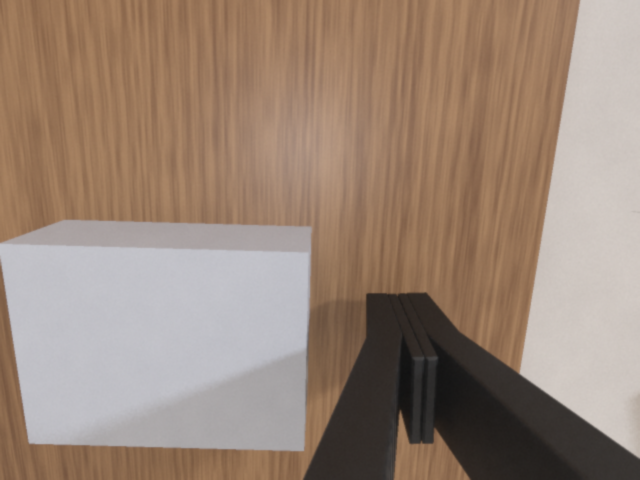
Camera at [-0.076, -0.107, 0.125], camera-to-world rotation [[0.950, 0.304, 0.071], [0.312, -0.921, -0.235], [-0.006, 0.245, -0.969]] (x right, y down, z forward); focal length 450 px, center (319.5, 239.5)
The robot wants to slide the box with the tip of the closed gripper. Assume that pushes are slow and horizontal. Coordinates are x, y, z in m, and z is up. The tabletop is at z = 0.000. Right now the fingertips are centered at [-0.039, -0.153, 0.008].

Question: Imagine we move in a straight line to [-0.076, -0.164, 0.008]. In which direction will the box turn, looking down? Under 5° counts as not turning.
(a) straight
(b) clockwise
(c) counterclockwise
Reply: a

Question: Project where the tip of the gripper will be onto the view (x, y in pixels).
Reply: [258, 321]

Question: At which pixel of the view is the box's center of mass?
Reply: [177, 329]
